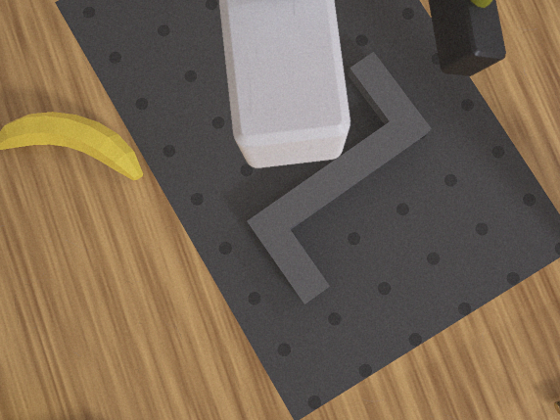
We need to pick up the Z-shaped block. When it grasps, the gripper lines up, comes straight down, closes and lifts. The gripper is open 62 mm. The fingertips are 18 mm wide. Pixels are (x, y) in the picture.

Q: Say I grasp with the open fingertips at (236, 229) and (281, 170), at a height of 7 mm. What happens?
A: A finger catches its edge, and pushes it aside.
